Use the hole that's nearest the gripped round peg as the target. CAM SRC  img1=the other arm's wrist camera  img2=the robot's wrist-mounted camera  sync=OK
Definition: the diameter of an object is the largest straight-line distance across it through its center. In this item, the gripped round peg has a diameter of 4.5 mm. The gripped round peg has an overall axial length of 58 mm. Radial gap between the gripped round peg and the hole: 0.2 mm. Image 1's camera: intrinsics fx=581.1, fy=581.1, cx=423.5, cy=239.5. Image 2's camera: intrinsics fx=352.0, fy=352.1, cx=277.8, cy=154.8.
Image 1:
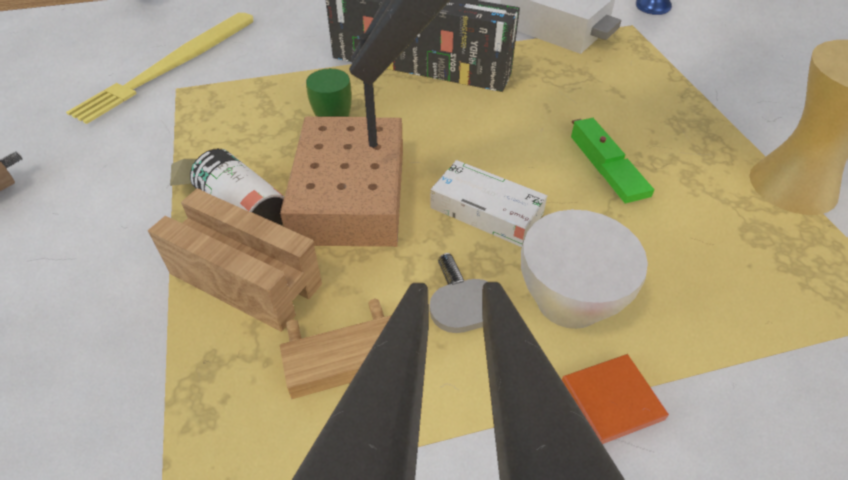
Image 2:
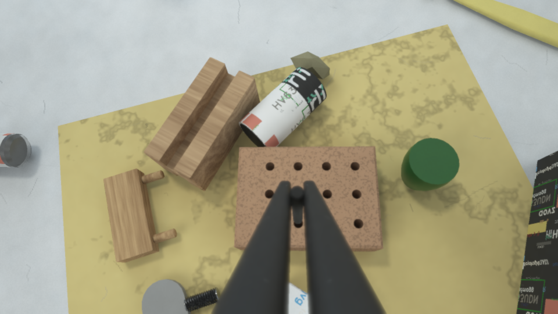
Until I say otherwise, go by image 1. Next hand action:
It's lined up and straight, so slide it straight in.
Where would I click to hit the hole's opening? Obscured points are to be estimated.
(374,166)
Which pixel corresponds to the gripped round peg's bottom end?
(373,145)
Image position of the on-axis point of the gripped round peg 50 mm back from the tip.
(365,52)
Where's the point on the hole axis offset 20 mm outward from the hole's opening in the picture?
(372,134)
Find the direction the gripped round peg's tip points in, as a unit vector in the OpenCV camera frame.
[0.00, 0.67, 0.75]
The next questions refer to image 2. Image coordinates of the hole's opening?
(298,223)
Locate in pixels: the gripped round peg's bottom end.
(297,219)
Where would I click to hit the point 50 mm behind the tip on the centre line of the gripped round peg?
(297,197)
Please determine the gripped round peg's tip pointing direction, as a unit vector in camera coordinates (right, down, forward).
[0.06, 0.32, 0.94]
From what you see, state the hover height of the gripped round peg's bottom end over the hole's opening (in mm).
13.4 mm
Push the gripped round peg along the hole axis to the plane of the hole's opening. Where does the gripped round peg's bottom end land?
(298,223)
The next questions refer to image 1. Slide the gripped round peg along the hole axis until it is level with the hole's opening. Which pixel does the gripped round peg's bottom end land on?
(374,166)
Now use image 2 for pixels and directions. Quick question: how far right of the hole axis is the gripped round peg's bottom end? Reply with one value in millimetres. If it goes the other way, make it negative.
-0.2
